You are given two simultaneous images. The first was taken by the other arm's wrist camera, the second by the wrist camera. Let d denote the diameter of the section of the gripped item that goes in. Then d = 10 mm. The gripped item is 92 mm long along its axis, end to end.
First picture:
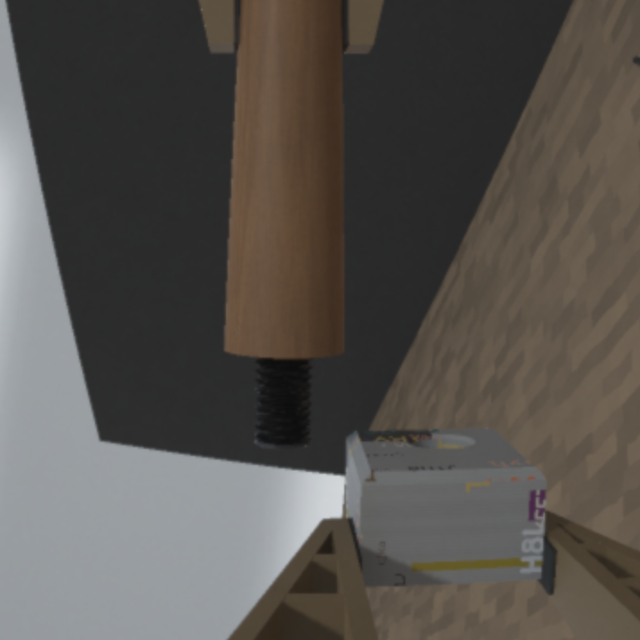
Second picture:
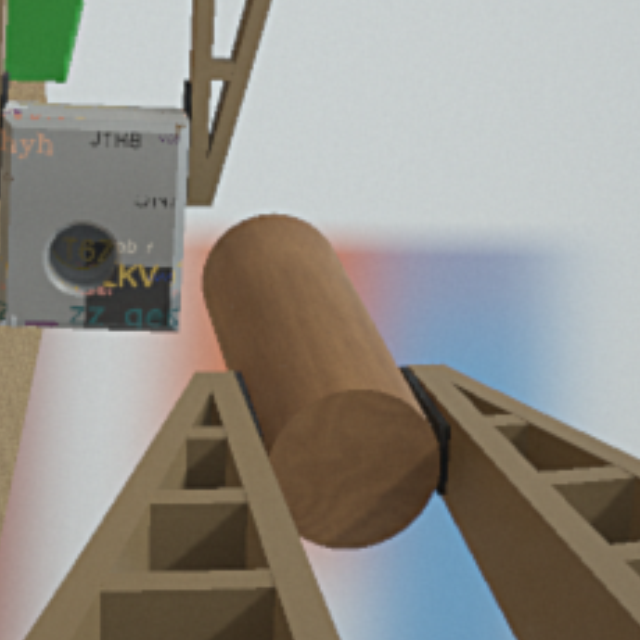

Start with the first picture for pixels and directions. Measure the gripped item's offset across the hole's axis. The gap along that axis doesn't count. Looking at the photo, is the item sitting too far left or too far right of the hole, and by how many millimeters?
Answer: Too far left, 28 mm
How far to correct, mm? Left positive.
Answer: -28 mm
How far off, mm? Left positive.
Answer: 28 mm
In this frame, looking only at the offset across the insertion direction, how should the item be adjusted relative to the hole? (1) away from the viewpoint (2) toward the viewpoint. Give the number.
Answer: 1
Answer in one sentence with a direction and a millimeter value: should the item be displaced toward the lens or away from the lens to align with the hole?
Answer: It should be displaced 4 mm away from the lens.
